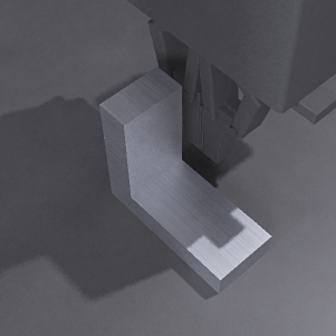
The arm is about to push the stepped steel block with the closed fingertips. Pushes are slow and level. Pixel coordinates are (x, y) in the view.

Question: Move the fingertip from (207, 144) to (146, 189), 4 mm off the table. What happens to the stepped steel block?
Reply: It slides, and turns counterclockwise by about 20° (seen from above).
